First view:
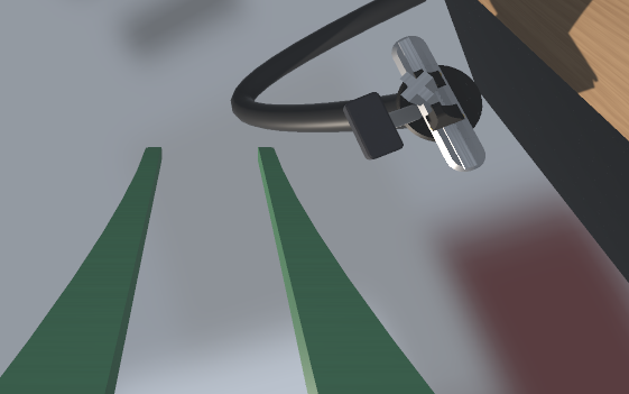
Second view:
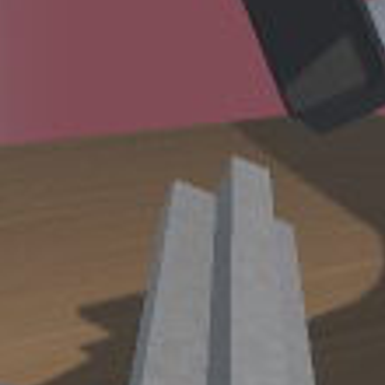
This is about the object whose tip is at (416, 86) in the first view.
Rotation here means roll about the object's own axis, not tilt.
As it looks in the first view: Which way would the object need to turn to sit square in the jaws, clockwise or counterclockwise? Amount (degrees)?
22 degrees clockwise

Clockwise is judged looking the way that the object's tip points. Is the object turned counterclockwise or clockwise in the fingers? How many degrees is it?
22 degrees clockwise

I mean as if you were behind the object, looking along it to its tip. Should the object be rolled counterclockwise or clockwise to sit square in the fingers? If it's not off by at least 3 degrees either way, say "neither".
counterclockwise

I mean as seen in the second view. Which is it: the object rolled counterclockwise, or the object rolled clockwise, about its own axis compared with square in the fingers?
clockwise
